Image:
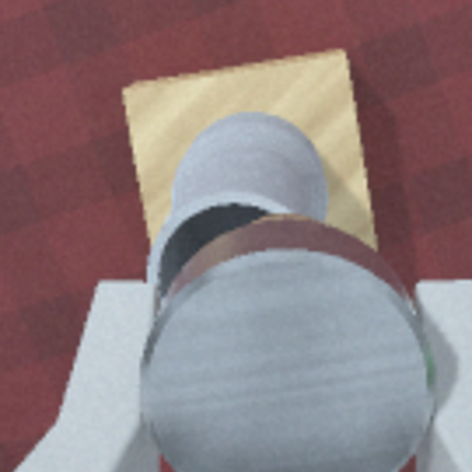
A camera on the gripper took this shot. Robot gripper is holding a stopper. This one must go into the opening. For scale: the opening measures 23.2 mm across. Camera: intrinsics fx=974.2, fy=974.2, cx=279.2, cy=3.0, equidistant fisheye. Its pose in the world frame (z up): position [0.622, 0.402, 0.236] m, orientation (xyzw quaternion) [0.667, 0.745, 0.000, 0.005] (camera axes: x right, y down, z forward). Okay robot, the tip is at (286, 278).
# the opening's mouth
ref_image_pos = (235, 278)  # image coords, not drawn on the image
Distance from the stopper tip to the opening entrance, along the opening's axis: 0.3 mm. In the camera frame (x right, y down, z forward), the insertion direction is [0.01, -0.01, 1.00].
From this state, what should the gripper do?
Move the stopper 8 mm left and 1 mm away from the camera. Then guide it straight in.

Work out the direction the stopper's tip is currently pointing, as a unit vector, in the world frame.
[0.02, 0.00, -1.00]

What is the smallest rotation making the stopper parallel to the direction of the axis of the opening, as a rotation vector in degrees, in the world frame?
[0, 1, 0]
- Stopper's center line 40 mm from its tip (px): (287, 374)
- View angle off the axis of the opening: 17 degrees
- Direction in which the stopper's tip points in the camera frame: [0.01, 0.01, 1.00]
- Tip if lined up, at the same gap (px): (235, 278)
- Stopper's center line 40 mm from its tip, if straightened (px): (287, 380)
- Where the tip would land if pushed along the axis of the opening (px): (286, 277)
